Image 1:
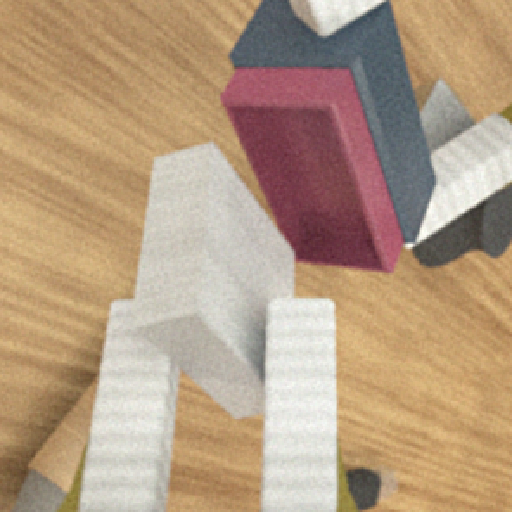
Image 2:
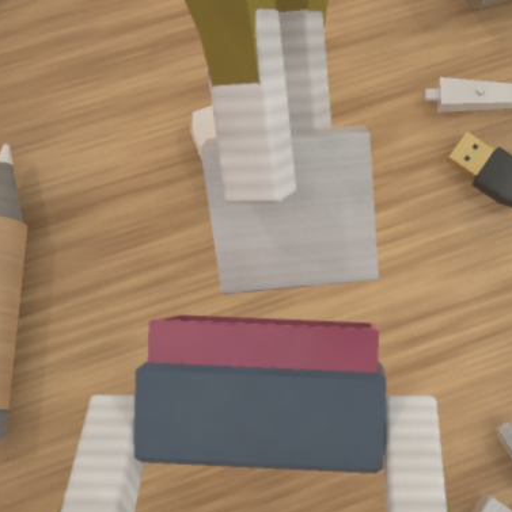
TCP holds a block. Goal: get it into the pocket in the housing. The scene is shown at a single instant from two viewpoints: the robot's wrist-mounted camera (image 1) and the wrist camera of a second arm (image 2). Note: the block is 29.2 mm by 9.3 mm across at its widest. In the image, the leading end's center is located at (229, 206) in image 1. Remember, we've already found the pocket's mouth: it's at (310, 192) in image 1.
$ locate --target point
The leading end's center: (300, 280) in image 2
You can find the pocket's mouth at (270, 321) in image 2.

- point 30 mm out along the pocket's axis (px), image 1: (235, 355)
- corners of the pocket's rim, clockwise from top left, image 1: (228, 106), (327, 109), (383, 269), (297, 259)
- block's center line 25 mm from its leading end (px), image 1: (218, 353)
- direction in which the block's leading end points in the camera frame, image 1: [0.01, -0.76, 0.65]
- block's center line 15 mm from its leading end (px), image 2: (292, 203)
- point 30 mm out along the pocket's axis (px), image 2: (277, 152)
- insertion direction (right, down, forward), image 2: [-0.04, 1.00, 0.04]
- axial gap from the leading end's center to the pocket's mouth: 7.6 mm
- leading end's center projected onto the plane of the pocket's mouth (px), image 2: (298, 319)
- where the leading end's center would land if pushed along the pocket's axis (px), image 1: (248, 170)
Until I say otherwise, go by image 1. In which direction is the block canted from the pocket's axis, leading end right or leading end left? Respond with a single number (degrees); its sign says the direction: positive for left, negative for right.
19
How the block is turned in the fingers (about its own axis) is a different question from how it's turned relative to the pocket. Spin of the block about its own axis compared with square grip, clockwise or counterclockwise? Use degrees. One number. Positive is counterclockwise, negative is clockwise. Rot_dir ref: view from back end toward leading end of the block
21
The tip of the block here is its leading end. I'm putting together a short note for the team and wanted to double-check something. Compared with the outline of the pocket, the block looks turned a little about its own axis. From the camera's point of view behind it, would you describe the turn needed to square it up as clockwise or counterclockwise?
Clockwise
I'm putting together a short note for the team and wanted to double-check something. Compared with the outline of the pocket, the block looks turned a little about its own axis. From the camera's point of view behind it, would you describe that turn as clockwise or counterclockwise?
Counterclockwise
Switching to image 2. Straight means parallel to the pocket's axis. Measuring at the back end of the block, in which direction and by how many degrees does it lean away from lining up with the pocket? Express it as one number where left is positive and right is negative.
+8°
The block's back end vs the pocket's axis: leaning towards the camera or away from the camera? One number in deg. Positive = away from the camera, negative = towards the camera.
-18
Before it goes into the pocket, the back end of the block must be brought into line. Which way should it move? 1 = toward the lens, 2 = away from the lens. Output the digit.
2
